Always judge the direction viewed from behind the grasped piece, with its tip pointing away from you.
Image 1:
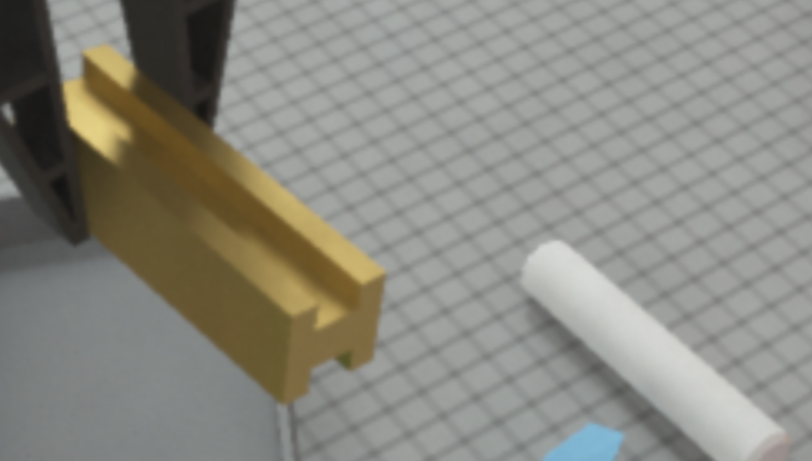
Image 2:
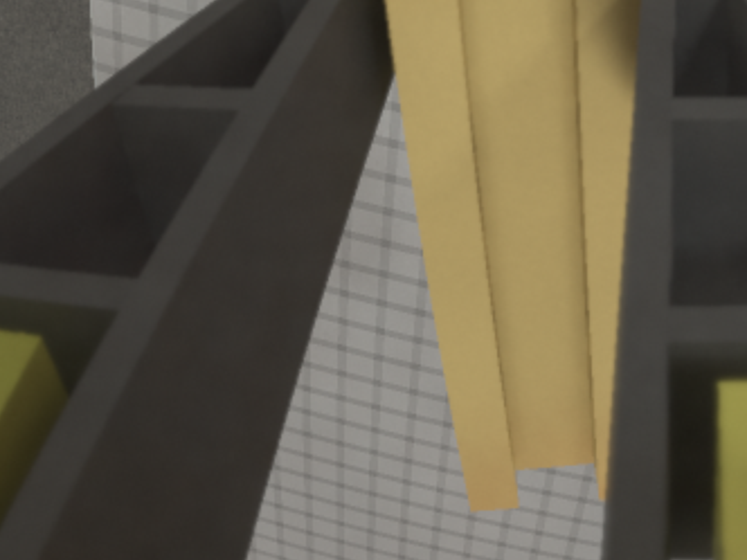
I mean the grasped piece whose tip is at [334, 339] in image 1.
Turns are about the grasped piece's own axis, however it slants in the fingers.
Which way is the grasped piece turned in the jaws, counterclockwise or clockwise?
counterclockwise

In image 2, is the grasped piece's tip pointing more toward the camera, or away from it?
away

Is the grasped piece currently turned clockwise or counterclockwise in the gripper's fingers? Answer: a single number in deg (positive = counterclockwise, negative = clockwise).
+9
